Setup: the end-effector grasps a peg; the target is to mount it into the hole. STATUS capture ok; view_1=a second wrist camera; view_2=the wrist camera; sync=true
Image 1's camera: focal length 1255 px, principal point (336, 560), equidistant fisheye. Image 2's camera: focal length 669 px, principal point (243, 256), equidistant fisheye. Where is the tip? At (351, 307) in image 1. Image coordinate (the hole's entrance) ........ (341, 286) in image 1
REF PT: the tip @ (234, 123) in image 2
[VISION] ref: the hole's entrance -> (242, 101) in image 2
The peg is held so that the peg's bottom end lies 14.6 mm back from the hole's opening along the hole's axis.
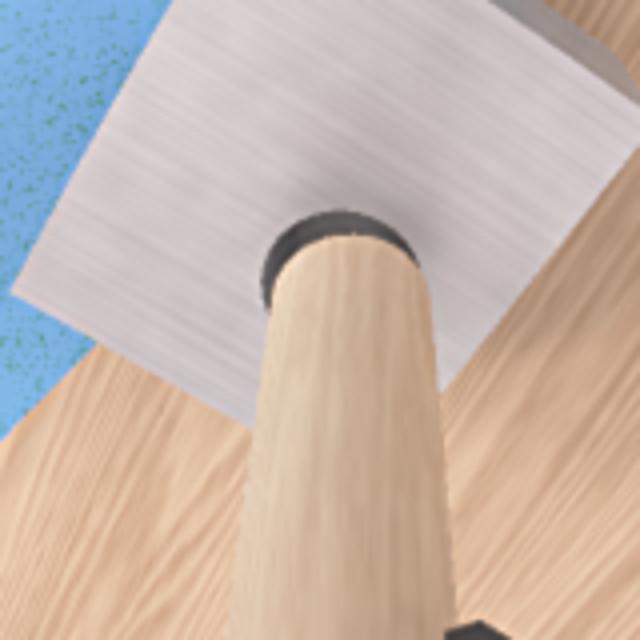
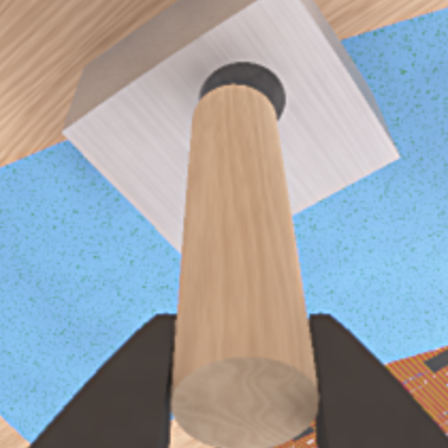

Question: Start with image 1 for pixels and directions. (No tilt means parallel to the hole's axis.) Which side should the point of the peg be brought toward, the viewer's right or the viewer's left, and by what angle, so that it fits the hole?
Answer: The viewer's right, 3°
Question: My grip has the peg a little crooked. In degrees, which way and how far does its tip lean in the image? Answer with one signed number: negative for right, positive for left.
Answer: 3°
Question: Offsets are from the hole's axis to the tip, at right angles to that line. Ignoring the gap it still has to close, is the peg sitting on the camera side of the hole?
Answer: Yes
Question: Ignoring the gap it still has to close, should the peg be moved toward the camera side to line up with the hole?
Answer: No
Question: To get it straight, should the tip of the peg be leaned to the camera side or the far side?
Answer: Lean it 3° to the far side.
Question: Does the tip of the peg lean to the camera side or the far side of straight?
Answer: It leans to the camera side, by 3°.
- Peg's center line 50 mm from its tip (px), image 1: (347, 459)
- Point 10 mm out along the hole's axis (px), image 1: (338, 307)
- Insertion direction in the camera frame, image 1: [0.07, -0.58, 0.81]
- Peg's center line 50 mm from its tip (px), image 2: (237, 201)
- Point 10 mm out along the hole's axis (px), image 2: (243, 114)
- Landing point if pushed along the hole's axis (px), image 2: (232, 103)
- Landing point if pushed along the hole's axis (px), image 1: (356, 276)
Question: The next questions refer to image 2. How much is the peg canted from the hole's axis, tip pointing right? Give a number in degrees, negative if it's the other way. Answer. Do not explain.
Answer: +1
